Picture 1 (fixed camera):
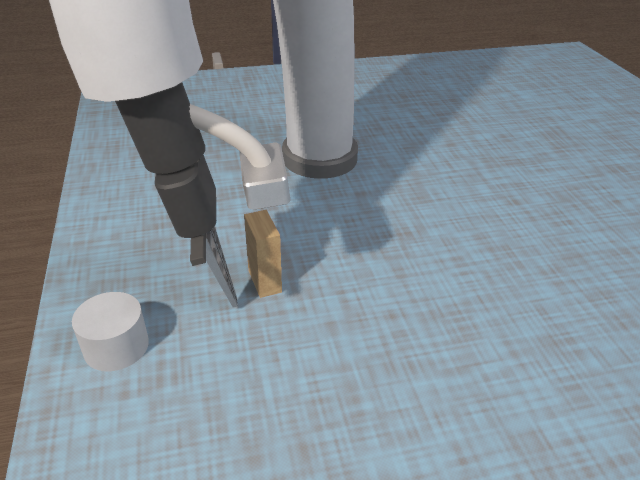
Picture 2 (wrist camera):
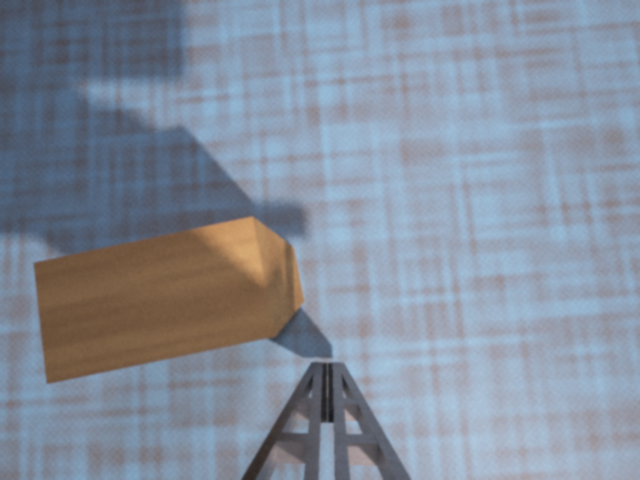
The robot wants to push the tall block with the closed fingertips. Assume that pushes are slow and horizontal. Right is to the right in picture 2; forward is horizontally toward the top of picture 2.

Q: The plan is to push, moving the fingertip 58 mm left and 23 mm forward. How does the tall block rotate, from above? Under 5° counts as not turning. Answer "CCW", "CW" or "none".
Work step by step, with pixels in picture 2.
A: The push goes from (327, 367) to (163, 300).
In picture 2, it goes mostly left.
The center of mass is at (218, 288). Projected to the push's height, it's at (244, 285).
The push's line passes below the center of mass.
Pushing left, below the center of mass, turns it clockwise.
Answer: CW

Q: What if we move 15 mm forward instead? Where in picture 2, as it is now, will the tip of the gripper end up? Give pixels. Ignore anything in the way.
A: (327, 322)
